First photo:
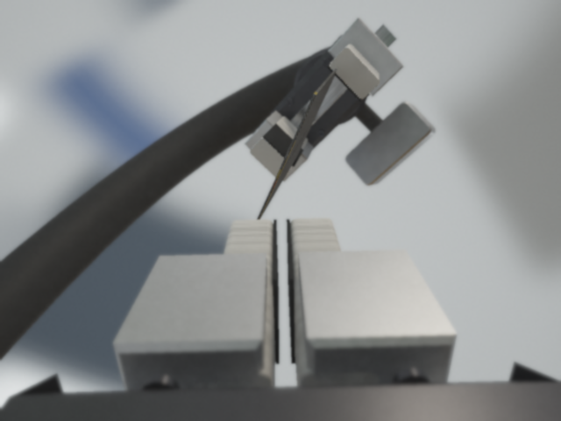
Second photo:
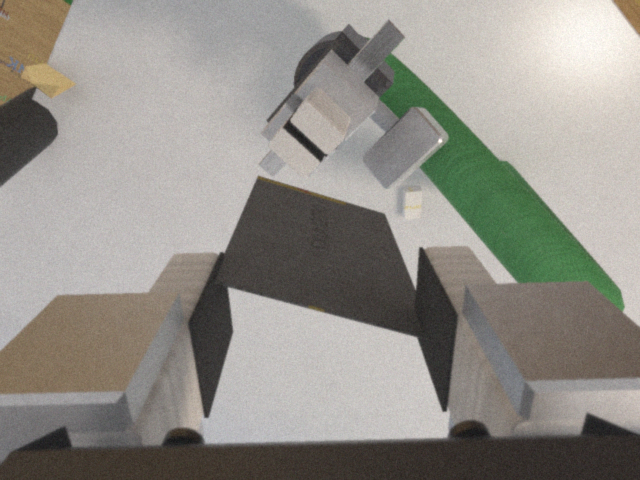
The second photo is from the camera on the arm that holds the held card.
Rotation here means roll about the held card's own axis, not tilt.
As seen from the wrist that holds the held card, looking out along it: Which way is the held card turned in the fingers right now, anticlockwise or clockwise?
clockwise
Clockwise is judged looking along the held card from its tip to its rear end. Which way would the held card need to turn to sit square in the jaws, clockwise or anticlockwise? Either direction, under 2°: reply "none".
clockwise
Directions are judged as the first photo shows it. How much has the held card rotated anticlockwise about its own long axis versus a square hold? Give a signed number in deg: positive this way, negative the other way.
+19
